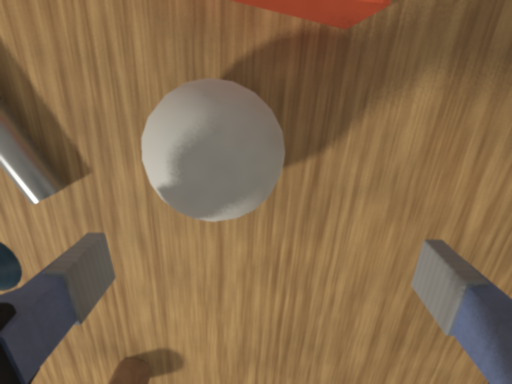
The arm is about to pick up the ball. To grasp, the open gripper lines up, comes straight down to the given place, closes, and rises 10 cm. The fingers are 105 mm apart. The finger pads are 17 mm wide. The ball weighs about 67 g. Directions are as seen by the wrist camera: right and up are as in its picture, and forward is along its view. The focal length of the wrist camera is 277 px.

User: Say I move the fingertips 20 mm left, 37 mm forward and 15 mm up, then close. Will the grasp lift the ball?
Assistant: No

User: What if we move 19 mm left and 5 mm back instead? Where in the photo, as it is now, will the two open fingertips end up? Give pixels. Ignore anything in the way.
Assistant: [45, 259] and [366, 267]

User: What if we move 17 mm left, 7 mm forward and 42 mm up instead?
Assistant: [76, 140] and [359, 143]

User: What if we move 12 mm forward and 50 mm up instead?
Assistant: [127, 121] and [398, 124]

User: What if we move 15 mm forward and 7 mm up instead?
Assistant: [130, 230] and [392, 235]
